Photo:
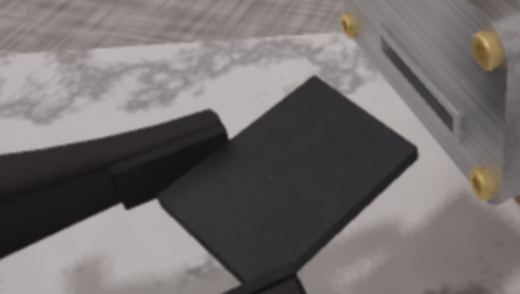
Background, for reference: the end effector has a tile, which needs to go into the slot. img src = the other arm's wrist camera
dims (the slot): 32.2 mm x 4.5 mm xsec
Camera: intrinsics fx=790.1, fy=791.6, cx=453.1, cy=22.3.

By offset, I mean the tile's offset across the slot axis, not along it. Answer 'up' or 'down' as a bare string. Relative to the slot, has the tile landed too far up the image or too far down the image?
down
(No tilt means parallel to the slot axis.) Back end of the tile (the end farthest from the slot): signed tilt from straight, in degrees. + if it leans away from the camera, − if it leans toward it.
-8°
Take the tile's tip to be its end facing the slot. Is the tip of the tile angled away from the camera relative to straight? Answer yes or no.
yes
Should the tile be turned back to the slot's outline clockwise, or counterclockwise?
counterclockwise
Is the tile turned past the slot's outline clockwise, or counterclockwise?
clockwise
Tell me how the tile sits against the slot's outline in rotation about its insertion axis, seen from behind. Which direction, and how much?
Clockwise, 6 degrees
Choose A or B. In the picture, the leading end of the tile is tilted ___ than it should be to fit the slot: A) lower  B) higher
B
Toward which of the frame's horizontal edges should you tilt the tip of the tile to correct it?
Toward the bottom edge
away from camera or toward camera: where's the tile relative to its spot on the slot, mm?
away from camera, 4.7 mm
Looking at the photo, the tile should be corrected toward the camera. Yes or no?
Yes
